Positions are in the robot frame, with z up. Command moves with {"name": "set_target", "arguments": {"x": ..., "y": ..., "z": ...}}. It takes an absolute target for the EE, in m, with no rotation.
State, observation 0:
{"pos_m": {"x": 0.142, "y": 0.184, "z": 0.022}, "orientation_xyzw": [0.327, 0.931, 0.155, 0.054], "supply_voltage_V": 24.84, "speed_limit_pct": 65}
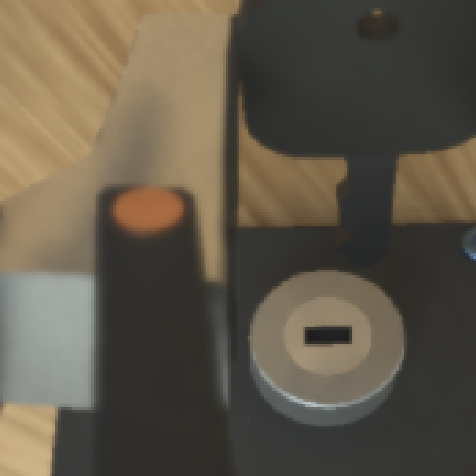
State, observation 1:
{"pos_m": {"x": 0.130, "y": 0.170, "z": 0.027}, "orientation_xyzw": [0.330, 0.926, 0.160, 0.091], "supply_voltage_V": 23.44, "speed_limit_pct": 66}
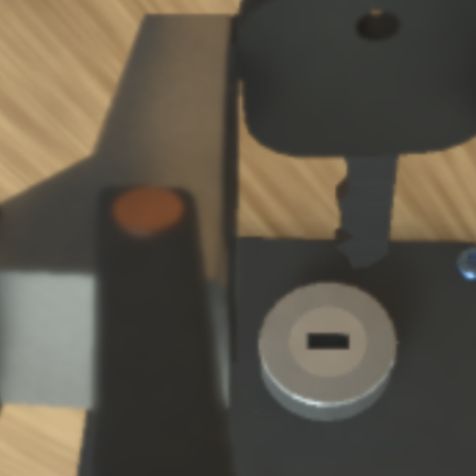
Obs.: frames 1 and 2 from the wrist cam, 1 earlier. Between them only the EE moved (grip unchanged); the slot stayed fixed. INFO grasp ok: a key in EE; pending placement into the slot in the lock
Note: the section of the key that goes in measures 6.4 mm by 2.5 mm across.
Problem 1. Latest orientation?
[0.330, 0.926, 0.160, 0.091]
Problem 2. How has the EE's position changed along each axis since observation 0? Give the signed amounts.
{"x": -0.012, "y": -0.014, "z": 0.005}
